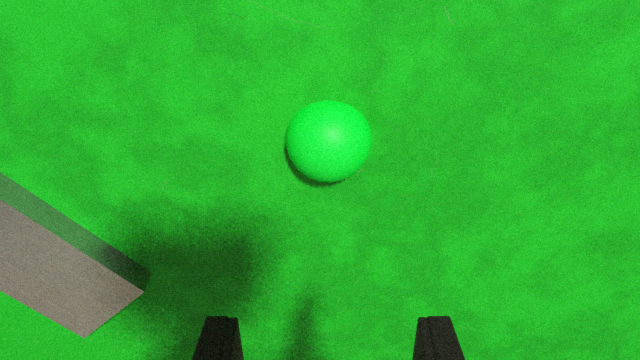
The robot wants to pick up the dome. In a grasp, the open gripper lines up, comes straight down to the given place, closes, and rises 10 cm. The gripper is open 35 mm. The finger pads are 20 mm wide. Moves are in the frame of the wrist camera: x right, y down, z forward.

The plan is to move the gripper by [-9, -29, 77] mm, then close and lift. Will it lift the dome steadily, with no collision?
No

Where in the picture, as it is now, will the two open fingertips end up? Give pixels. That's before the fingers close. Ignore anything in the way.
[247, 197] and [348, 197]

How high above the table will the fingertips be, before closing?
22 mm
